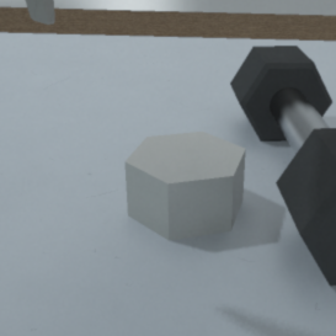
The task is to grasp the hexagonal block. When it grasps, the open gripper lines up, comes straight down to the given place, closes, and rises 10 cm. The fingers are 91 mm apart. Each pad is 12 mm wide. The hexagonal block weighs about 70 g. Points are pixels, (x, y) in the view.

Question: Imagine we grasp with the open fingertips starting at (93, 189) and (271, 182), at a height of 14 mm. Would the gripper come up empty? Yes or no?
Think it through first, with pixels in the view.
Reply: Way in: clear.
The fingers overlap it by 17 mm from their tips.
Width at the pads: 60 mm
Once gripped, the pads press on it about 10° from head-on.
Weight: about 70 g
Center of mass: (187, 181), 2 mm horizontally from the middle of where it's gripped
The pads can hold that.
Answer: No
